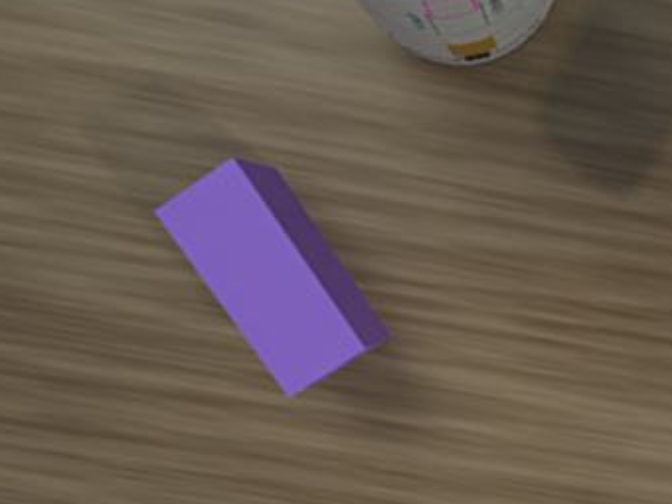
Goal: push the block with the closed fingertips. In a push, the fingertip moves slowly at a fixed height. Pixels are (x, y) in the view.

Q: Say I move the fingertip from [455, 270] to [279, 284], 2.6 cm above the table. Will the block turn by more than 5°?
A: Yes
